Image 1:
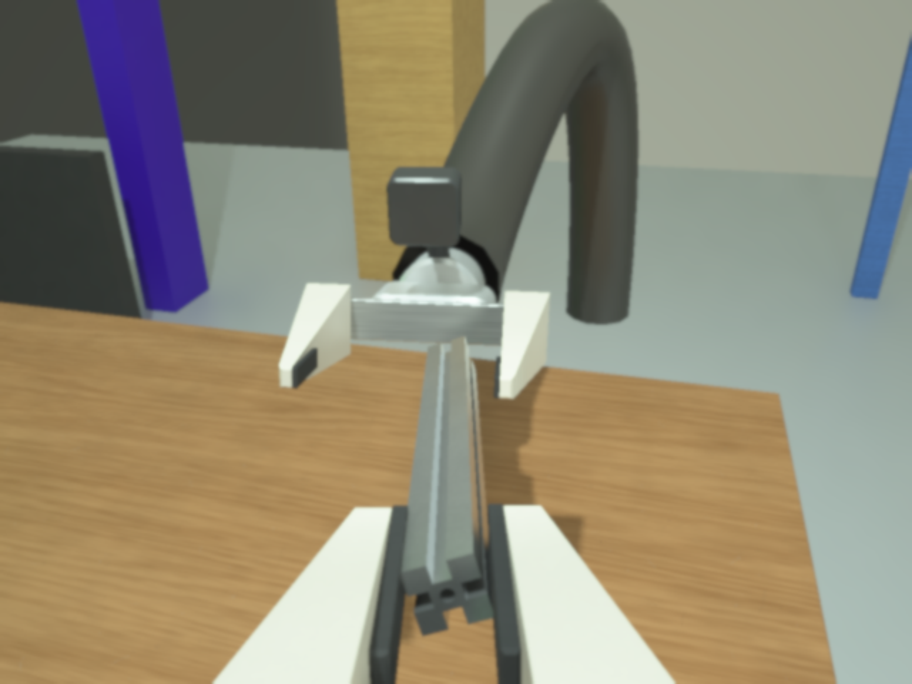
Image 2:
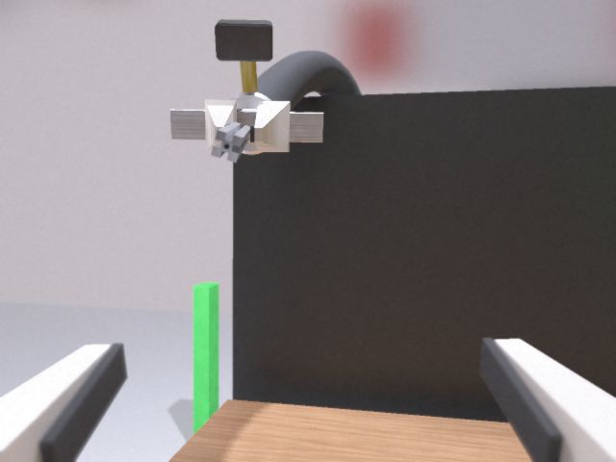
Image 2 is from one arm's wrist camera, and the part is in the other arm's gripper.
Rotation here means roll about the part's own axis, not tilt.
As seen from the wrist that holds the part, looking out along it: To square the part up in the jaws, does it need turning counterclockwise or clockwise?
Clockwise

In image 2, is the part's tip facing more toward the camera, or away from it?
Toward

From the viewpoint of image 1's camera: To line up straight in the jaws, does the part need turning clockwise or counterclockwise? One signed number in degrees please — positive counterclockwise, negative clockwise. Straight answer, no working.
-16
